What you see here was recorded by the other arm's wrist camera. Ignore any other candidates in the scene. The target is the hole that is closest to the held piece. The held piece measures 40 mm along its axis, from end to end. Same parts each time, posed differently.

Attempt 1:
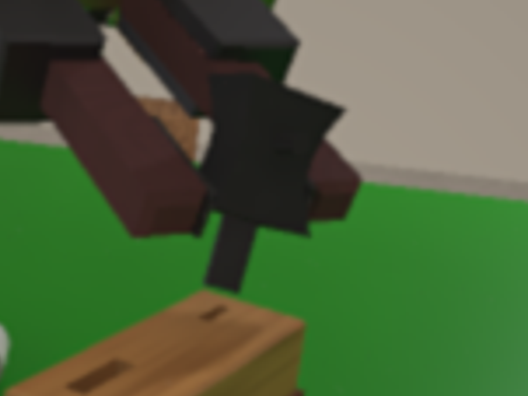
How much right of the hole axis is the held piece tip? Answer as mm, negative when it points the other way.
0.7

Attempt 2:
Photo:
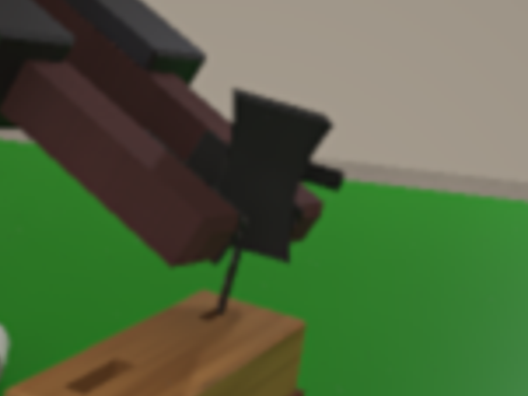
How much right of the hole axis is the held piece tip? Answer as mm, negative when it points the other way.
1.0

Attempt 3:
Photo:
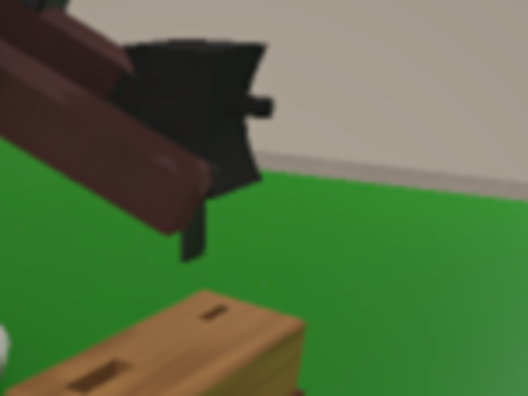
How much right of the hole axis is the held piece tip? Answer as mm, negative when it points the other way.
-5.5

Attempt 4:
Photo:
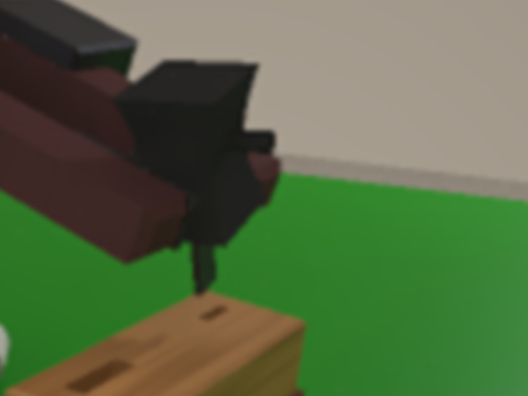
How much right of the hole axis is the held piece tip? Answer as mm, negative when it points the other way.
-2.2

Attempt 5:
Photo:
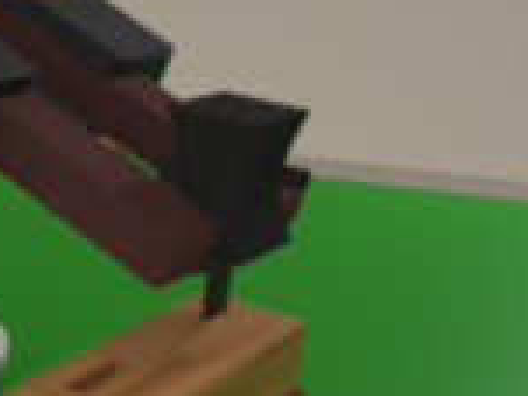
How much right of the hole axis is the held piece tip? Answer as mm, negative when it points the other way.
0.0

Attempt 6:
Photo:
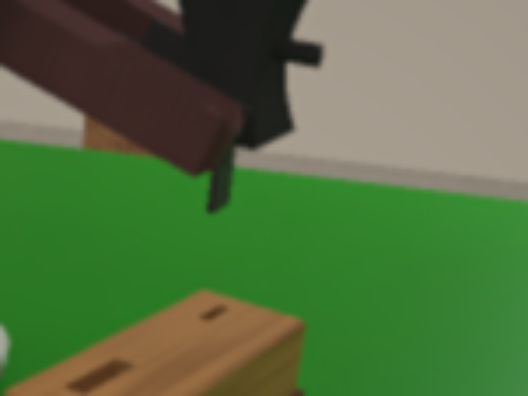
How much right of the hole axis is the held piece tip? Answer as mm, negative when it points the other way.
-1.8

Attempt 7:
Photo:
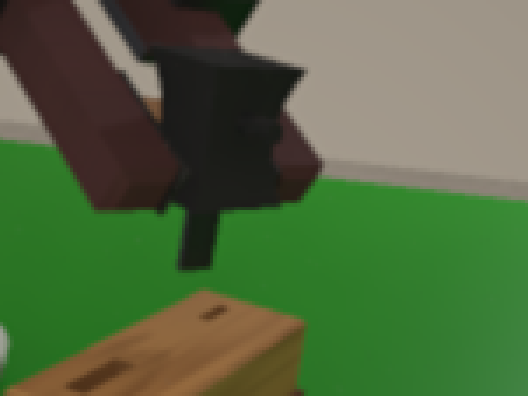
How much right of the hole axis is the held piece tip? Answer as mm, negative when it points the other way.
-4.9
